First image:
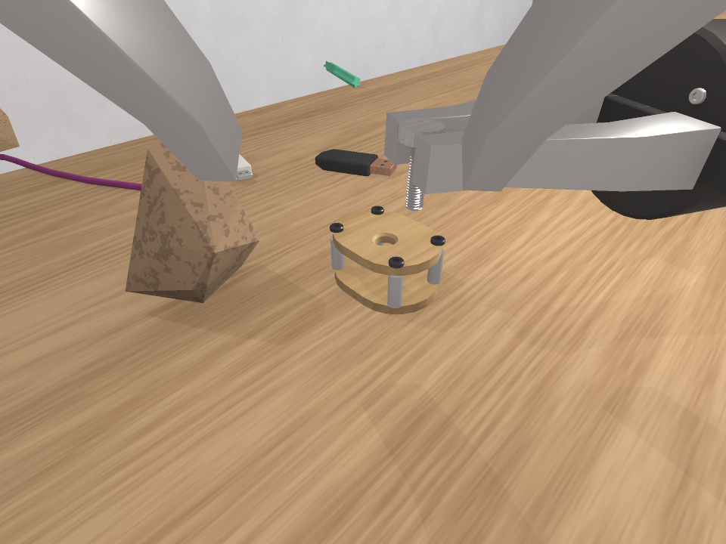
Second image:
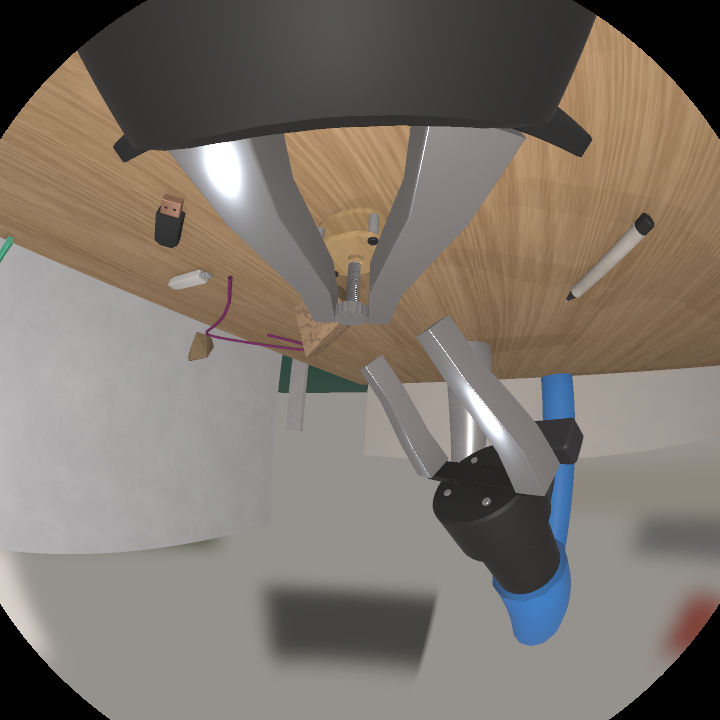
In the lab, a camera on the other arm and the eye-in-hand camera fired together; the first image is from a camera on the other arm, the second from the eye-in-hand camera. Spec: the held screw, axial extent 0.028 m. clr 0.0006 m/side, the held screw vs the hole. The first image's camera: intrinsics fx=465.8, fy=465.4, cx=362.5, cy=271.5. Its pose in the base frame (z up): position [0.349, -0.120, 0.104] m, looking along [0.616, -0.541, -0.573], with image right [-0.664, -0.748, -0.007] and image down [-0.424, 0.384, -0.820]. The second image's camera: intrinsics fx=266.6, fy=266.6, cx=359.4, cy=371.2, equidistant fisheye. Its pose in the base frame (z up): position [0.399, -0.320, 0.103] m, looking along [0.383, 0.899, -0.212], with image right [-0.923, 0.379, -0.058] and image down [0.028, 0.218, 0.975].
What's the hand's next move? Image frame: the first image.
Tilt the held screw's tail end 2° left, pivoting on its tip. Move the held screw 9.4 mm left and 4.0 mm toward the camera. Then push it straight in.
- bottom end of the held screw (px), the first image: x=413, y=207
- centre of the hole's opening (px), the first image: x=385, y=239
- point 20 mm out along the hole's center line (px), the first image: x=386, y=186
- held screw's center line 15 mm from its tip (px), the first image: x=418, y=165
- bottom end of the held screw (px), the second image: x=354, y=264
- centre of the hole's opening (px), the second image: x=356, y=259
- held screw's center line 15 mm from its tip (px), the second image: x=352, y=291
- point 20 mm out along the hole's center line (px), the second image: x=353, y=292
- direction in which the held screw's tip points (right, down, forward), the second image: [0.04, -0.97, 0.25]
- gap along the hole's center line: 10.7 mm
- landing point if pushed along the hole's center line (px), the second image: x=356, y=247
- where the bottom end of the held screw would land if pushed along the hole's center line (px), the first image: x=412, y=234
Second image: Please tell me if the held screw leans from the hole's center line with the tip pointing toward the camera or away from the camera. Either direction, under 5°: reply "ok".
ok
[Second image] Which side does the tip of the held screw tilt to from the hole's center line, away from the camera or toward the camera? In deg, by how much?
away, 2°
